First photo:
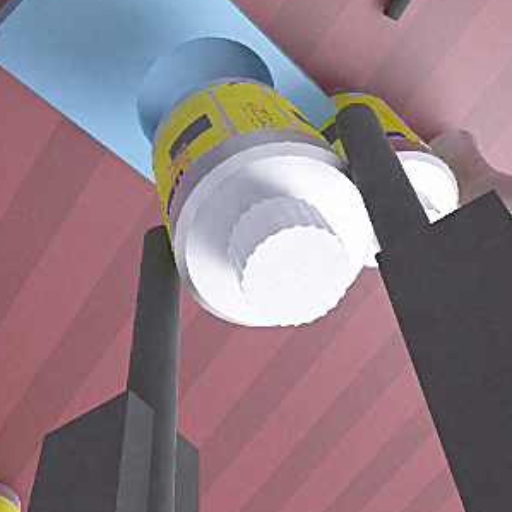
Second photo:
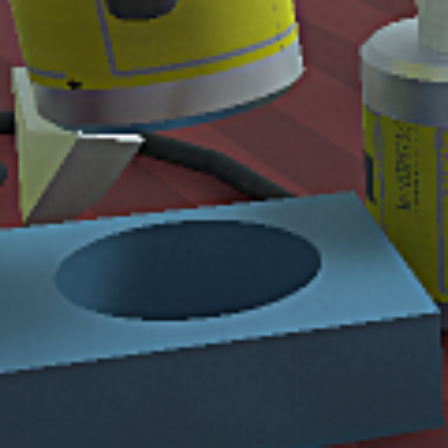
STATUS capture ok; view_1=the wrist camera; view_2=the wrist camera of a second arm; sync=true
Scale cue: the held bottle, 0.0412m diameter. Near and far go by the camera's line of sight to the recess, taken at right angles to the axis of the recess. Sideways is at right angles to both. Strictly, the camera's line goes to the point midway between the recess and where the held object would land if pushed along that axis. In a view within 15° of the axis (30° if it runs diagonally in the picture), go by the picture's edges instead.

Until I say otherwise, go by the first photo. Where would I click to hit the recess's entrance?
(207, 103)
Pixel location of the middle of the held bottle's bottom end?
(227, 149)
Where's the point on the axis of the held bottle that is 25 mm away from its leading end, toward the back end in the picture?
(249, 189)
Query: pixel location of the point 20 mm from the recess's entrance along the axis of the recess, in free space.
(220, 134)
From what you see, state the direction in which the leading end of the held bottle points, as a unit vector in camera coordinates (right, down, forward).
[-0.16, -0.32, 0.93]
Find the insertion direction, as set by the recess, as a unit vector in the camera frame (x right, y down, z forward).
[-0.18, -0.43, 0.88]
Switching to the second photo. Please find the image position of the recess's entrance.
(190, 266)
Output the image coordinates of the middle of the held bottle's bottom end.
(174, 99)
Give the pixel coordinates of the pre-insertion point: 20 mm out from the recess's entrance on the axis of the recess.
(179, 151)
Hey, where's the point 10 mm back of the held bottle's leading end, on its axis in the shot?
(161, 37)
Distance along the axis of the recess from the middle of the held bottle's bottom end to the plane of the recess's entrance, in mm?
28.7 mm
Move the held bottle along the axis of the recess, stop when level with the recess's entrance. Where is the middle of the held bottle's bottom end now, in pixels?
(190, 267)
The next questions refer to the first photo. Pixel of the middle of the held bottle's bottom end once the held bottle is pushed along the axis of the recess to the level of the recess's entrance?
(207, 103)
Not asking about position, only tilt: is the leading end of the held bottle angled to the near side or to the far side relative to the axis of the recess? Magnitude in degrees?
7° to the far side
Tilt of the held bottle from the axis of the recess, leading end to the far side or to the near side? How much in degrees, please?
7° to the far side
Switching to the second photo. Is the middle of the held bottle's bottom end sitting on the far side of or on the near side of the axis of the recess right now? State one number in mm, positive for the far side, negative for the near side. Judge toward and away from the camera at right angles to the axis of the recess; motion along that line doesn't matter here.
-0.1
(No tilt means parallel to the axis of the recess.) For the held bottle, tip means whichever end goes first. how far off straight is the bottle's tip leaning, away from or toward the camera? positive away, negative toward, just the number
-4°
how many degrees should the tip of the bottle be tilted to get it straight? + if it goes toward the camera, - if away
-4°
